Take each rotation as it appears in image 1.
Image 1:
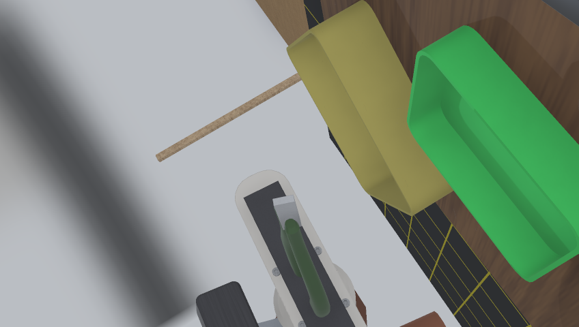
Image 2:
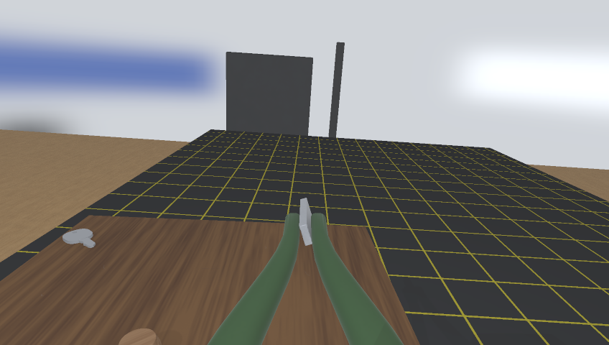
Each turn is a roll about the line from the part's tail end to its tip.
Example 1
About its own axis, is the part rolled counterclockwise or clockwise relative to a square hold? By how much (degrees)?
16° clockwise
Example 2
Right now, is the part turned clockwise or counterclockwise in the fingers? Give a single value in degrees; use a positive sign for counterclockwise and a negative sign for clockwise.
-16
